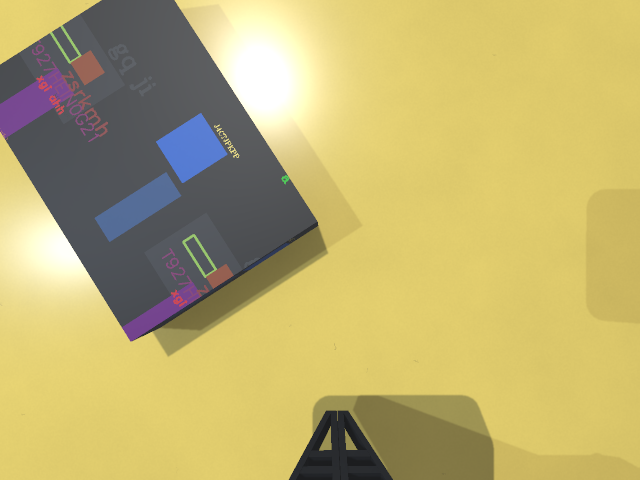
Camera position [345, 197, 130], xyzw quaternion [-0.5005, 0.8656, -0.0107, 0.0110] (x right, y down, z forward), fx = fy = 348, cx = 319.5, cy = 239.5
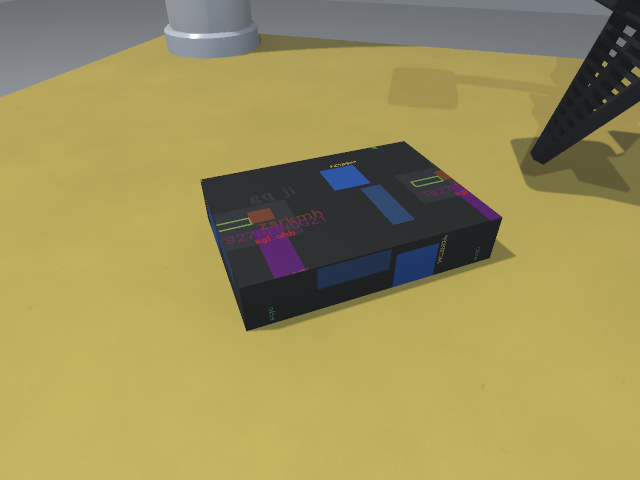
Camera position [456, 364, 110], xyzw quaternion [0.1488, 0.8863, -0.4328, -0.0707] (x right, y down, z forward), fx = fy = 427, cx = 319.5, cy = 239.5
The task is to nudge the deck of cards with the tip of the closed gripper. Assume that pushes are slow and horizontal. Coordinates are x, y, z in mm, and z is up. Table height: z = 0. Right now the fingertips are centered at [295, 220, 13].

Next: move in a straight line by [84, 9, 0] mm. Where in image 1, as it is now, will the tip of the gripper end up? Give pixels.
[189, 211]

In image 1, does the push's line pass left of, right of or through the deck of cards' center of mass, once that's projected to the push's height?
Through it

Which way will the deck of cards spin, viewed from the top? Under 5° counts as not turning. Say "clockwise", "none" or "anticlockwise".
none
